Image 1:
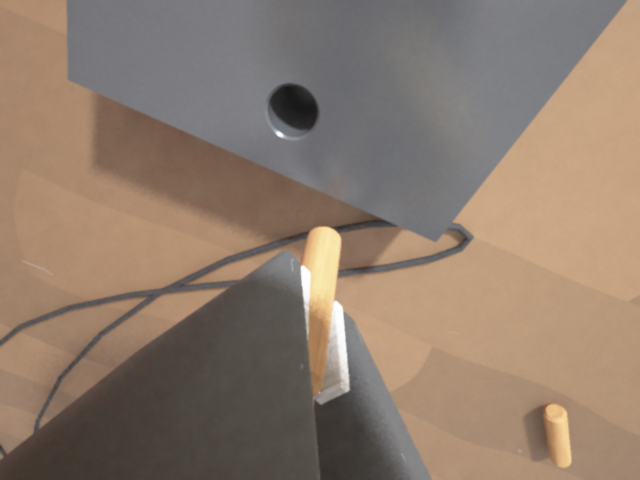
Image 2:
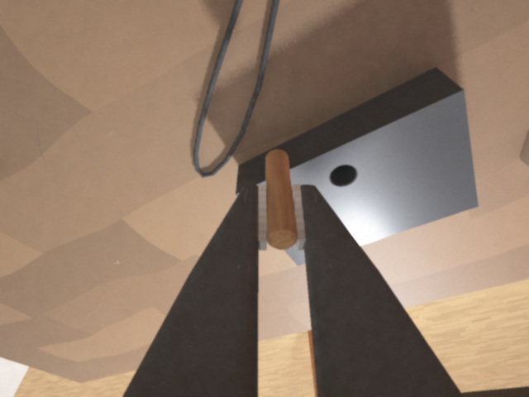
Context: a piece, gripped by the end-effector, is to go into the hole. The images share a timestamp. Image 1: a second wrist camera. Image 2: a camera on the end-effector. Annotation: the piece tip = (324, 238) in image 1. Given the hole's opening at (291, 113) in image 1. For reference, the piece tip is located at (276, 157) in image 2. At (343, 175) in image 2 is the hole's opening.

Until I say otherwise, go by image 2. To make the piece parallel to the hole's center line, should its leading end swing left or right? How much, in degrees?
0 degrees

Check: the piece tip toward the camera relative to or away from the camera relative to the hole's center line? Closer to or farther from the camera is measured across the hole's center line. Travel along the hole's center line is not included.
toward

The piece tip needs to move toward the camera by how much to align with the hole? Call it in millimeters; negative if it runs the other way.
-17.2

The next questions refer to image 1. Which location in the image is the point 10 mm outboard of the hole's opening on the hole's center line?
(281, 129)

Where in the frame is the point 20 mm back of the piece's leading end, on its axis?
(312, 299)

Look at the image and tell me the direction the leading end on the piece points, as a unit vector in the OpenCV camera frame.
[0.12, -0.58, 0.81]

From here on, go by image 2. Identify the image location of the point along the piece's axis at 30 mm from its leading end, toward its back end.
(280, 218)

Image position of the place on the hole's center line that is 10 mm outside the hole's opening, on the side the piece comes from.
(348, 193)

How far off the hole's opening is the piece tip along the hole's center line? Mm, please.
2.9 mm

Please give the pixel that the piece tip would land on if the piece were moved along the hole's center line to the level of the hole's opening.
(276, 152)

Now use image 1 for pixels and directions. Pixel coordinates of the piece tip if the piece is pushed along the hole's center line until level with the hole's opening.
(325, 231)
